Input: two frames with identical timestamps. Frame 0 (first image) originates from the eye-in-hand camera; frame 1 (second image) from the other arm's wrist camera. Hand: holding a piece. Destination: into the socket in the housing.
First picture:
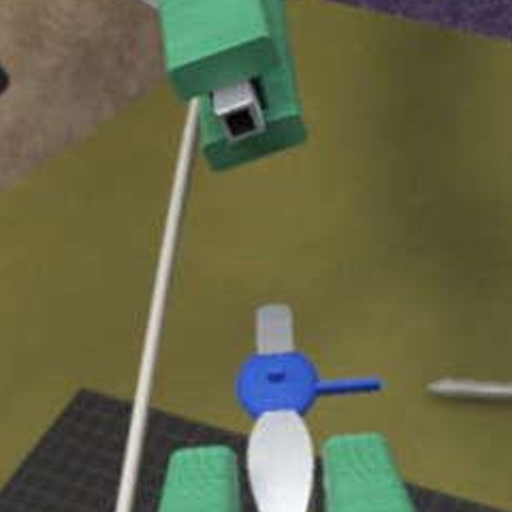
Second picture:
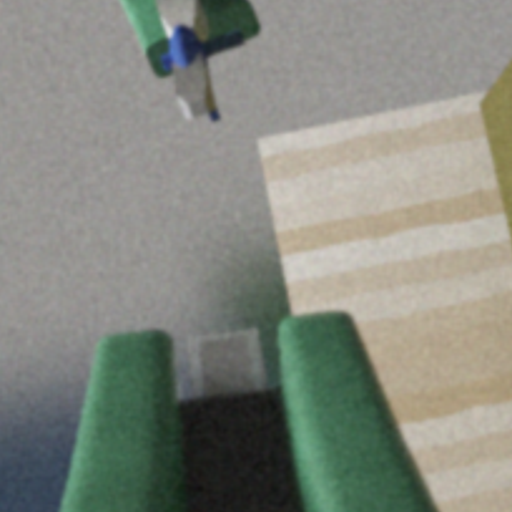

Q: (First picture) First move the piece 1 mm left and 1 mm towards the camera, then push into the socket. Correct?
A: Not yet. Tilt the piece's back end 4° right, pivoting on its leading end. Turn it 14° counterclockwise, as seen from its back end. Then make that move, and push it straight in.
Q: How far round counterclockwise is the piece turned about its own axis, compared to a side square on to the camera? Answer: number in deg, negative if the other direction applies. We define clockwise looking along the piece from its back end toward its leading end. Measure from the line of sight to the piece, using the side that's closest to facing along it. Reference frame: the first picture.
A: +3
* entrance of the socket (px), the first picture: (240, 122)
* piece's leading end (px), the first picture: (274, 311)
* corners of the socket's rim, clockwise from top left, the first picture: (223, 116), (248, 107), (256, 129), (232, 137)
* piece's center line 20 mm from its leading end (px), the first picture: (278, 401)
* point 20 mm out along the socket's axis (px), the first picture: (247, 173)
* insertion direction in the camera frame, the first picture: [-0.12, -0.64, 0.76]
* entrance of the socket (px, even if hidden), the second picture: (224, 356)
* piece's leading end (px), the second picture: (197, 109)
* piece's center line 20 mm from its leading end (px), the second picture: (188, 49)
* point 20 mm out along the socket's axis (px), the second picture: (211, 255)
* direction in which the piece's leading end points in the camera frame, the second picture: [0.14, 0.58, -0.80]
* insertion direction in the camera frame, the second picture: [0.12, 0.53, -0.84]
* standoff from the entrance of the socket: 61 mm
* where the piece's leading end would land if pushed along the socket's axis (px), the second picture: (233, 361)
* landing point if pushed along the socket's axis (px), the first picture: (245, 125)
